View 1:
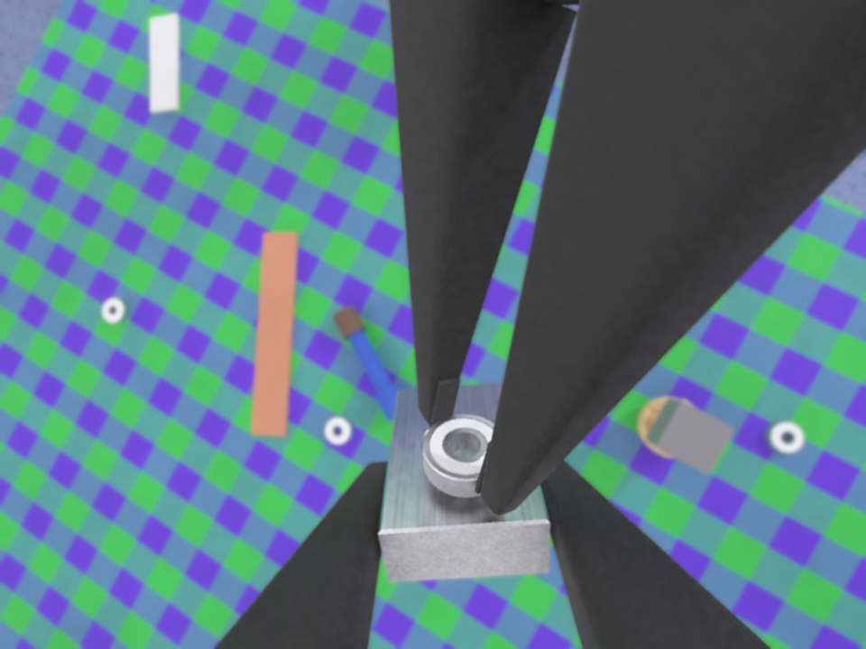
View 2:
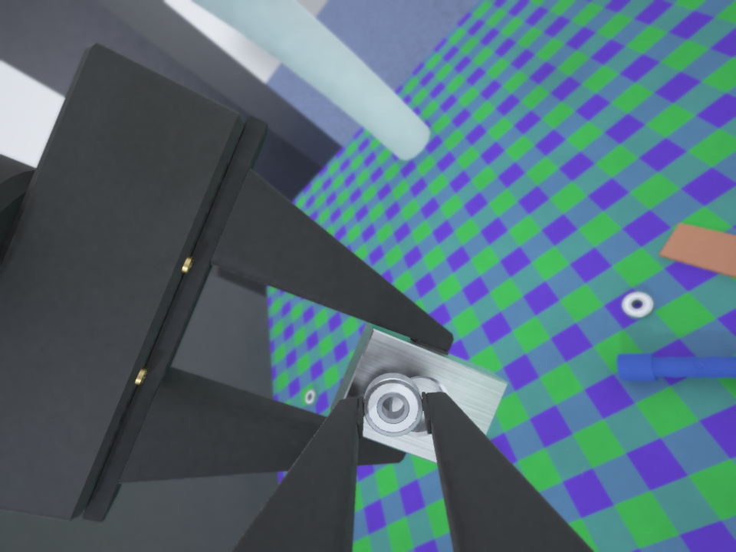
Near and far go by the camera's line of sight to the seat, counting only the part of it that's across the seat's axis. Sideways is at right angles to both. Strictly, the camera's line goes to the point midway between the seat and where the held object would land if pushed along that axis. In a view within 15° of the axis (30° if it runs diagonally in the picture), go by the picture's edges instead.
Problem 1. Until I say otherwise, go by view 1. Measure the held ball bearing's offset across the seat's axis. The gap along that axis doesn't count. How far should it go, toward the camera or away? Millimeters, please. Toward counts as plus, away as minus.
-11.1 mm

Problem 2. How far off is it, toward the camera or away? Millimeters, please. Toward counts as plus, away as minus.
+11.1 mm

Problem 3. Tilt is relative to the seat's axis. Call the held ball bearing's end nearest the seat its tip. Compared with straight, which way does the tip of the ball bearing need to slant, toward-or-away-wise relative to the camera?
Toward the camera

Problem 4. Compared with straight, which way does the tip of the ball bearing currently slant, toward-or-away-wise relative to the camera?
Away from the camera

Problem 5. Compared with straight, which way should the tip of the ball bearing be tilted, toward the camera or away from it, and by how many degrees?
Toward the camera, 9°

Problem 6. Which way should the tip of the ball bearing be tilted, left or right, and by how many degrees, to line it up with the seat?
Right, 4 degrees
